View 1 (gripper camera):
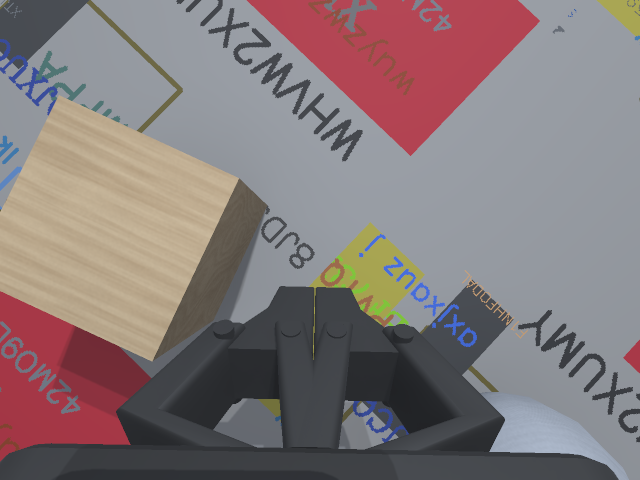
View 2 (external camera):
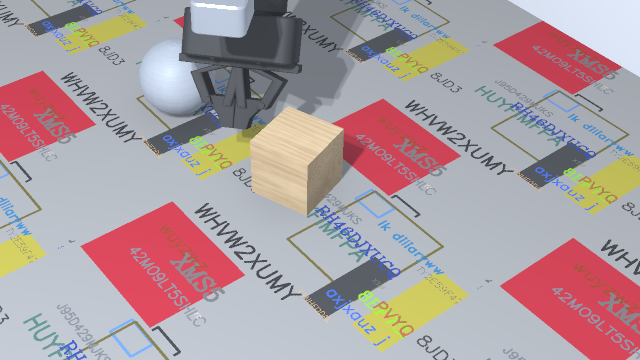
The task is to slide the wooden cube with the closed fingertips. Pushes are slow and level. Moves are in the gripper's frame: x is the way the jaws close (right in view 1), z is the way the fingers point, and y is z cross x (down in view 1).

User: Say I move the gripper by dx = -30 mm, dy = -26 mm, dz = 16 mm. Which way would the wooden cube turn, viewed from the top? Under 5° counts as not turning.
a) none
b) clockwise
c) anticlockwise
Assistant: c

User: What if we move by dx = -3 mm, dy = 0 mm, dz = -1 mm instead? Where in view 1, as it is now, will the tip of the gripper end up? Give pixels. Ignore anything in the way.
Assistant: (304, 313)

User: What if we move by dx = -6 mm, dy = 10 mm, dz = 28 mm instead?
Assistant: (299, 279)
